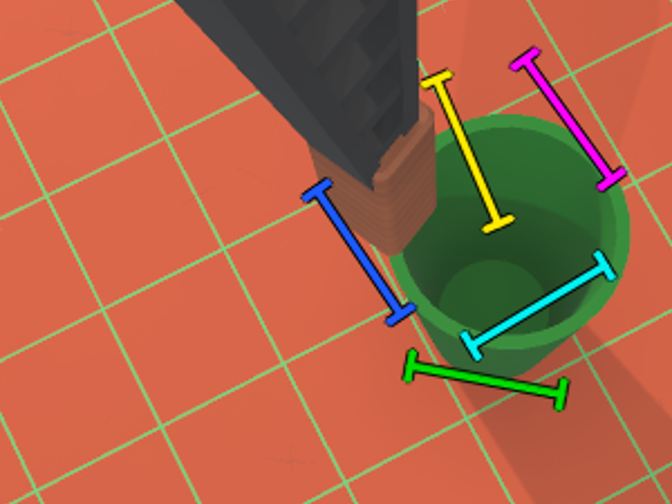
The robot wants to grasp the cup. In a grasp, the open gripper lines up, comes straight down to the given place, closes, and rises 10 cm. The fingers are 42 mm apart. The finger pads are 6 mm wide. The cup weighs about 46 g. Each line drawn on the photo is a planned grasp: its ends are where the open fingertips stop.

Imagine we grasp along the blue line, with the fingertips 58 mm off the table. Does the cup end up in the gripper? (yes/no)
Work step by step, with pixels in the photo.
Open fingertips: [316, 190] and [400, 314]
Way in: a finger hits the cup at [426, 300].
Answer: no
